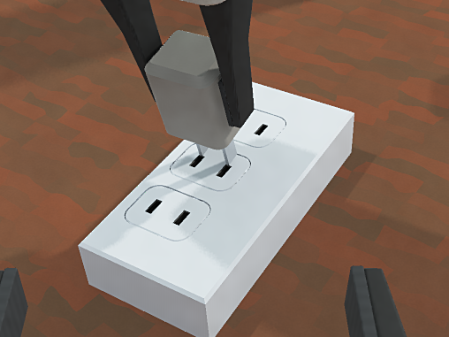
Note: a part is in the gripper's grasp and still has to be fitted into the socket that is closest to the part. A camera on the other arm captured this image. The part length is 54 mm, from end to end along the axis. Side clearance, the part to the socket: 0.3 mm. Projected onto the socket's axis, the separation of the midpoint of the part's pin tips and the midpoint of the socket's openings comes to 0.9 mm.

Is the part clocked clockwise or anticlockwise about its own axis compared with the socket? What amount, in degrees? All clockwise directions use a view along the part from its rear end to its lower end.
0°
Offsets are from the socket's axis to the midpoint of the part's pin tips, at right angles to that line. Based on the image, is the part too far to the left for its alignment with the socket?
No
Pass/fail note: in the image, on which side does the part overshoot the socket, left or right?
Right
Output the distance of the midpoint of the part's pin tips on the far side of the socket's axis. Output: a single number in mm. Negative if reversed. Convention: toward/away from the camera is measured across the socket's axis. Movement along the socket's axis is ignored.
5.2
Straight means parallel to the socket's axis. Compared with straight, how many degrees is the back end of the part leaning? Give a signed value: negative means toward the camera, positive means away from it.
-8°
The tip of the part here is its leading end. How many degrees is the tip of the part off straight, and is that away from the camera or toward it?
8°, away from the camera
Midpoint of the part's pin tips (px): [218, 155]
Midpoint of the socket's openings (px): [210, 165]
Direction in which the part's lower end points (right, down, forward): [0.18, 0.61, 0.77]
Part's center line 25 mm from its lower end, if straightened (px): [214, 104]
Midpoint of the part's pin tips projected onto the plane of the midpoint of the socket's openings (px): [218, 156]
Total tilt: 11°
